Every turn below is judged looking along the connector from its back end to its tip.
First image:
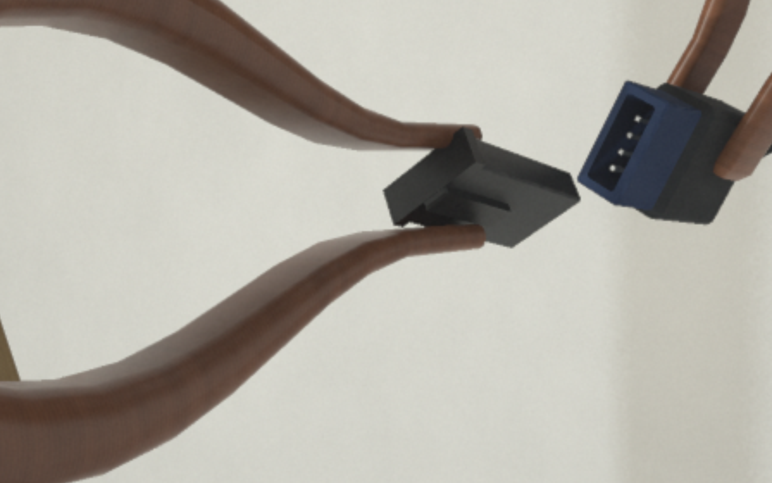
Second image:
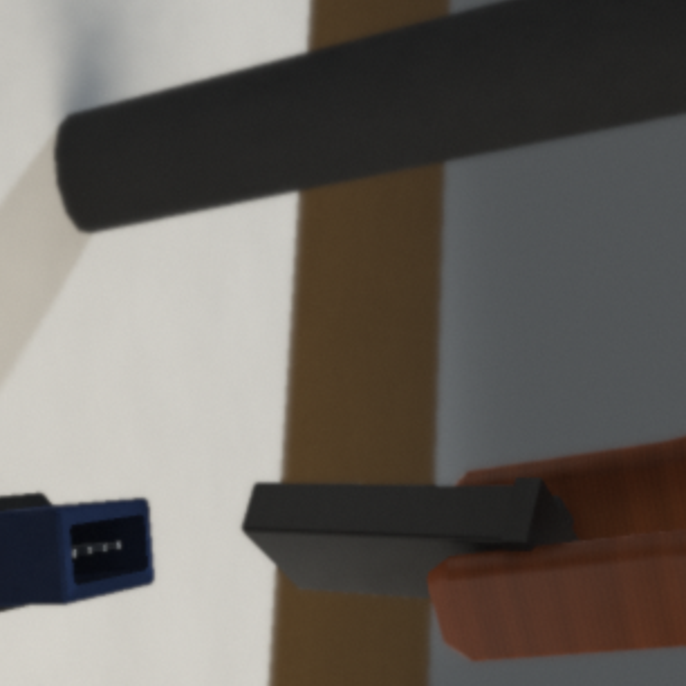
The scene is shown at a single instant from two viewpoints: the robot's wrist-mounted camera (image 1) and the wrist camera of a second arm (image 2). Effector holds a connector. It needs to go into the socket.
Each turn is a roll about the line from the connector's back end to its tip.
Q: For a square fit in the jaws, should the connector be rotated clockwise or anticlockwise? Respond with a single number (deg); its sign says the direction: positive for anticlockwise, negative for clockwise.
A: -31
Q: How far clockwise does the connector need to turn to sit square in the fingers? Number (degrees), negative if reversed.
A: 31
